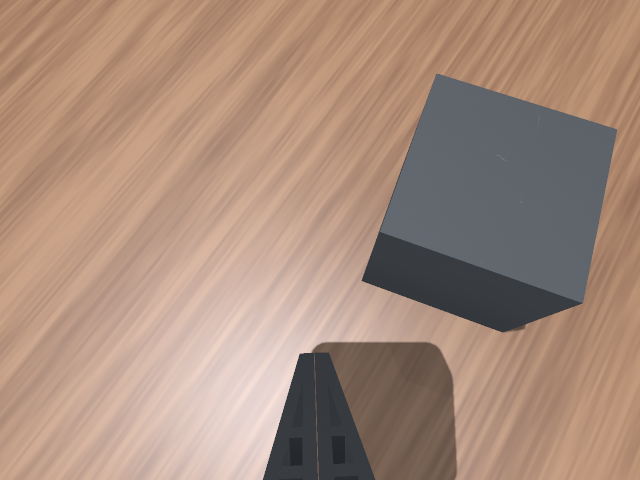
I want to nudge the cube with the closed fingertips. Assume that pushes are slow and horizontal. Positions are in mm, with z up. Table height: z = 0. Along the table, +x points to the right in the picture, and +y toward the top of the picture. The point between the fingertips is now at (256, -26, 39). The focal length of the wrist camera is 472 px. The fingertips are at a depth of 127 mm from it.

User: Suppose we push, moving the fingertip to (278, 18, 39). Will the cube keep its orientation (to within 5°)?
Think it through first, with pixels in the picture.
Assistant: The push goes from (314, 372) to (391, 217).
In the picture, it goes mostly up.
The center of mass is at (472, 214). Projected to the push's height, it's at (485, 199).
The push's line passes left of the center of mass.
Pushing up, left of the center of mass, turns it clockwise.
Answer: No.
